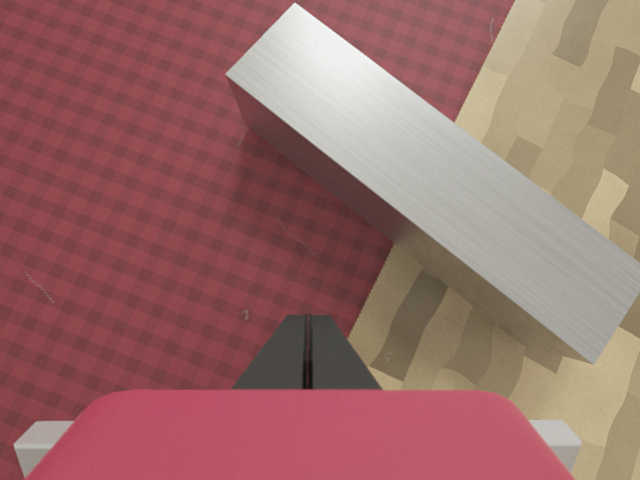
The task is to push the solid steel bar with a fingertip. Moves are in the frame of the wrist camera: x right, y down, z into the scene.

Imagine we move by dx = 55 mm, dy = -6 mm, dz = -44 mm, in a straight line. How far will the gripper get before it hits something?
All the way

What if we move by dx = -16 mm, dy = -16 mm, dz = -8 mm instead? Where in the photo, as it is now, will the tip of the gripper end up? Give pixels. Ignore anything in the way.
(259, 284)

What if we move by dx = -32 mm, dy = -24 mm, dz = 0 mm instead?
(219, 257)

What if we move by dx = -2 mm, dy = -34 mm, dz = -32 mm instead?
(295, 228)
